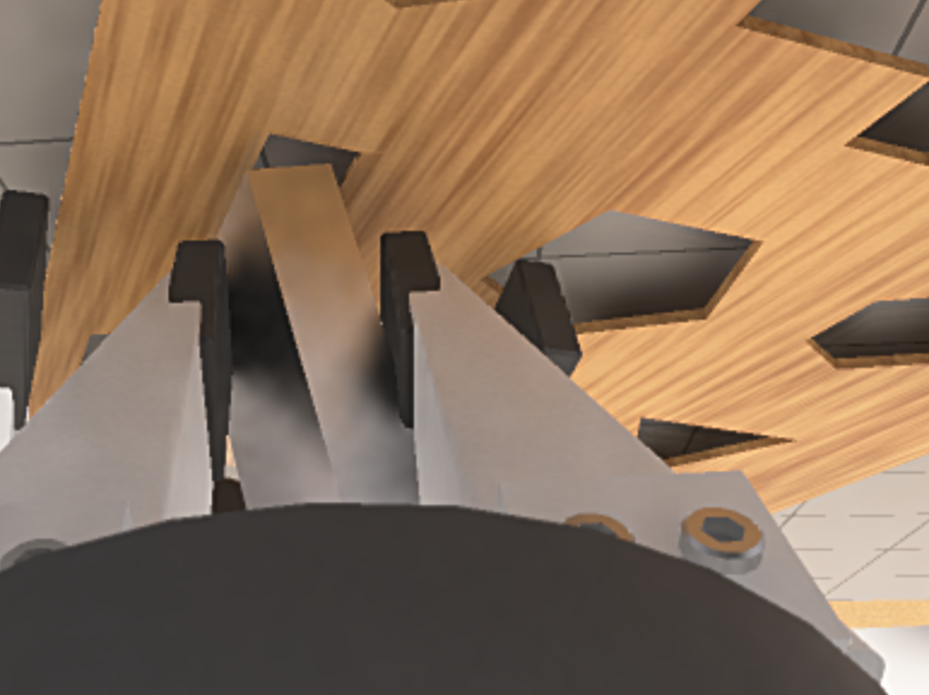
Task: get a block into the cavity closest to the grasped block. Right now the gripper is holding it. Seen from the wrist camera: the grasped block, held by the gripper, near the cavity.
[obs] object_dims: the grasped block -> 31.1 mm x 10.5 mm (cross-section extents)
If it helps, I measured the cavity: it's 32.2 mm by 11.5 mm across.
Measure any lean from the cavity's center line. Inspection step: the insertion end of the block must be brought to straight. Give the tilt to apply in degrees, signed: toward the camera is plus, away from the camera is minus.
-4°

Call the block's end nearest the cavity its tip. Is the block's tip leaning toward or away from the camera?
It's leaning toward the camera.

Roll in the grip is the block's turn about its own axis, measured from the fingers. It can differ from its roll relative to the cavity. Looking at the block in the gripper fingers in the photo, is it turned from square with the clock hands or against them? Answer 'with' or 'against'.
with

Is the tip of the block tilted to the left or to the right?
The tip is tilted to the left.

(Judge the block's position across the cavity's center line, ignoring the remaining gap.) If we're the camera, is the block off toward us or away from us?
toward us

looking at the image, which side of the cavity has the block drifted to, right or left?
left
